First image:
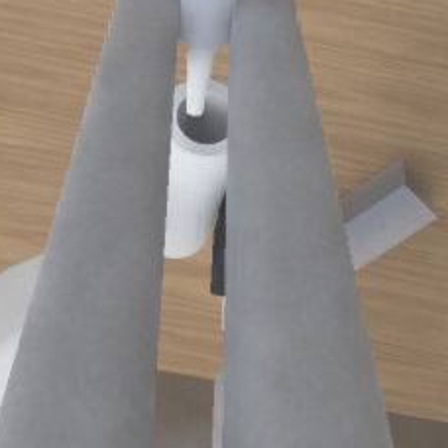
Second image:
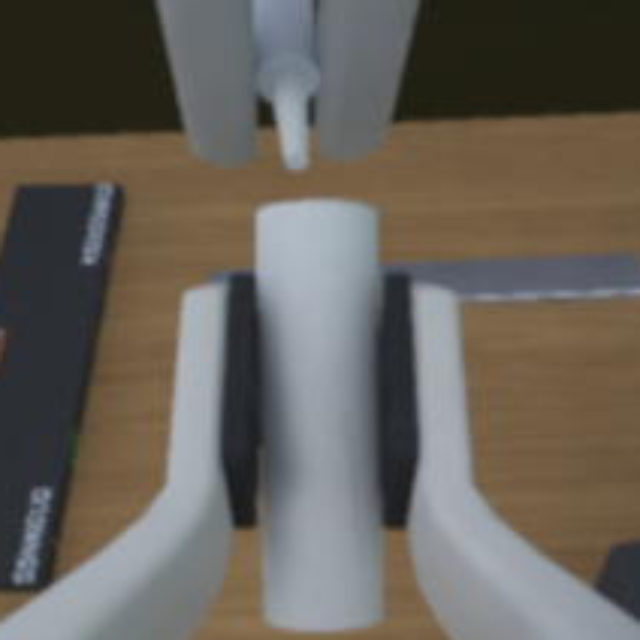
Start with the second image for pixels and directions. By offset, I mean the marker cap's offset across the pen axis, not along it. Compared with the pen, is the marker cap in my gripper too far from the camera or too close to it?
It's too far from the camera.
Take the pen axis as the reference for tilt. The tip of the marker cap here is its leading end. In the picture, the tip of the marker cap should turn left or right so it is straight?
left
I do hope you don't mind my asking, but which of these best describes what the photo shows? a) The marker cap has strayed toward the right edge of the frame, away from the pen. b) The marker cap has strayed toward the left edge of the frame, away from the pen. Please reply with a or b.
a
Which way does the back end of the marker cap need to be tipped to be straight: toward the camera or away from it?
The back end needs to be tipped toward the camera.
